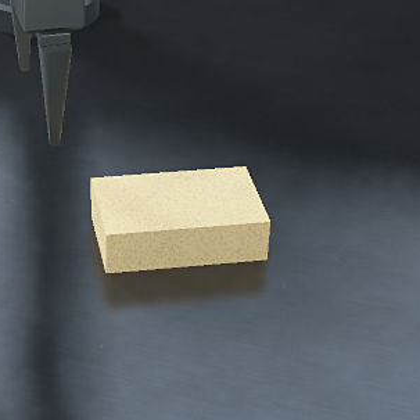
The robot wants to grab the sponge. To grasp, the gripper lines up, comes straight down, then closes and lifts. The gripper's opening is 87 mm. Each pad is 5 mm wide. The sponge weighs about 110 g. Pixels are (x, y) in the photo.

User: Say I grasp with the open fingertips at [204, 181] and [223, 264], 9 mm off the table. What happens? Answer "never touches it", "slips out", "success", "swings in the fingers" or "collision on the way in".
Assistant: success
